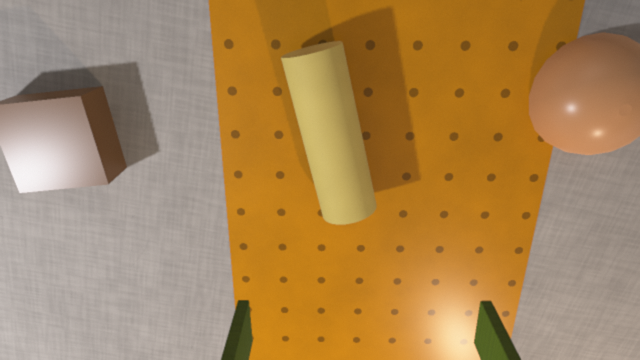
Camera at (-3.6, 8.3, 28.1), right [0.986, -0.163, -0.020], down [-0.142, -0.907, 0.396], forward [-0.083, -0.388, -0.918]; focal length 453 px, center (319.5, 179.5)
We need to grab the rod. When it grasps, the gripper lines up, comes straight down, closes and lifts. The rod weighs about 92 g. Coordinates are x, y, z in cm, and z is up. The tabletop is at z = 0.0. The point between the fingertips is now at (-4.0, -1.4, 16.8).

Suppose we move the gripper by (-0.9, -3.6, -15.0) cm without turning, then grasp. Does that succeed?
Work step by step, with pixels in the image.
Open fingertips: (286, 208) and (395, 208)
Their height above the table: 1.9 cm
Way in: clear.
The fingers overlap it by 1.7 cm from their tips.
Width at the pads: 3.6 cm
Once gripped, the pads press on it about 10° from head-on.
Weight: about 92 g
Center of mass: (331, 135), 4.9 cm horizontally from the middle of where it's gripped
The pads can hold that.
Answer: Yes.

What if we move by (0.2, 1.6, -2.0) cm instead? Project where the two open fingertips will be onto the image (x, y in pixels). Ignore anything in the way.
(256, 242) and (464, 242)

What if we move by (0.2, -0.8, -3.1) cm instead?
(272, 281) and (457, 281)
